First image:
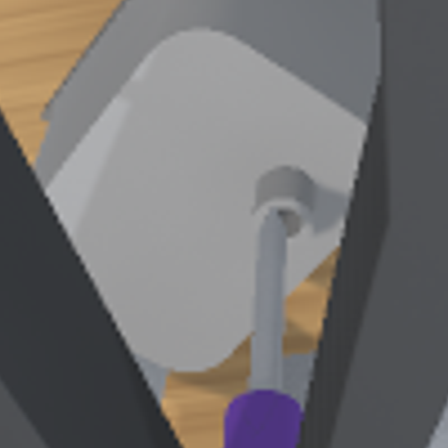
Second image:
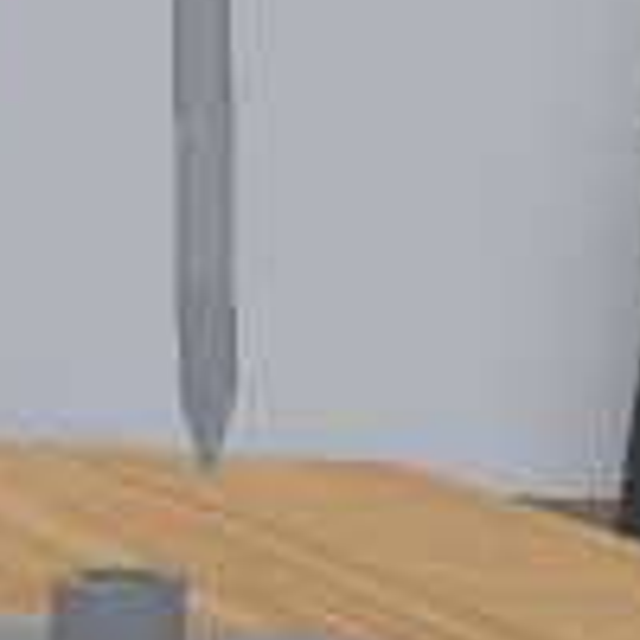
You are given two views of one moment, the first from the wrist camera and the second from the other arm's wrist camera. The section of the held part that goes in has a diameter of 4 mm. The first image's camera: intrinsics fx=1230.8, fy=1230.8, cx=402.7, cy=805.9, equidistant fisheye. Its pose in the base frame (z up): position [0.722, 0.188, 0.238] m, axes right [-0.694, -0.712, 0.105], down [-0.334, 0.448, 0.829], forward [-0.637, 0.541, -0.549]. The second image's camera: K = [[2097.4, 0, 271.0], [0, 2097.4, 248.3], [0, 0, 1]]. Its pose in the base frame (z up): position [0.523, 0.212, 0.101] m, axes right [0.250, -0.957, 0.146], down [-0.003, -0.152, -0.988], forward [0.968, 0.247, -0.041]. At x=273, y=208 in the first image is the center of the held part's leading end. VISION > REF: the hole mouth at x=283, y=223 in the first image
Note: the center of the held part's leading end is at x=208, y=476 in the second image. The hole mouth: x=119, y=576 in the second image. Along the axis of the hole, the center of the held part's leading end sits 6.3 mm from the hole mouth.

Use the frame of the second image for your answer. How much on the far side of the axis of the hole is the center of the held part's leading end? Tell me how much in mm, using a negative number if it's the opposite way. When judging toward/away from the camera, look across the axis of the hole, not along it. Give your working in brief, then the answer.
The second image: tip at x=208, y=476, hole at x=119, y=576
The first image: tip at x=273, y=208, hole at x=283, y=223
Let g be the gap along the axis, d the offset away from the second image's camera, and s the offset to the right in the second image
s ≈ 5.9 mm
In the second image it looks 6.9 mm out along the axis: 0.98 g + 0.18 d = 6.9
In the first image it looks -1.5 mm across the axis (right is positive): -0.93 d + 0.37 s = -1.5
Solving: g = 6.3 mm, d = 4.0 mm
So: +4.0
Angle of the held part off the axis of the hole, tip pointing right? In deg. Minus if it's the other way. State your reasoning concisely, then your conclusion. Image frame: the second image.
Tip at x=208, y=476
30 mm back along its center line: x=202, y=39
If it were straight, that would be at x=222, y=40
The difference has a component of 20.2 px left
At about 14.65 px/mm, that's 20.2 / 14.65 = 1.4 mm
Its tail end leans asin(1.4 / 30) = 3° that way, so its tip points right
So: +3
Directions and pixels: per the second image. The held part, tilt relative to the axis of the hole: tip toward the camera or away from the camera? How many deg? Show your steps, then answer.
If it were straight, the held part would be seen about 83° from end-on
It's seen about 80° from end-on
Its tail end leans 83 - 80 = 3° toward the camera, so its tip points away from the camera
So: away, 3°
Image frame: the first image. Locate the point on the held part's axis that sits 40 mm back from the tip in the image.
x=264, y=406
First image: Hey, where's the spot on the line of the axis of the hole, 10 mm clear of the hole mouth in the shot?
x=280, y=261
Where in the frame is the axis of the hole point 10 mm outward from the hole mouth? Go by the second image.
x=123, y=427
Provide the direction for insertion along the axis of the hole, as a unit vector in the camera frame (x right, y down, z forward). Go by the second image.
[-0.03, 1.00, 0.02]
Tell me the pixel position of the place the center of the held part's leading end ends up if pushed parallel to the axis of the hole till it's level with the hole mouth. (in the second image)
x=205, y=568
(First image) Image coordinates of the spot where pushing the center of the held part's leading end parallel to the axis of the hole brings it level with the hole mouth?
x=275, y=184
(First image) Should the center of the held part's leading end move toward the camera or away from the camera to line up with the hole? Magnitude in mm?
away, 6.9 mm
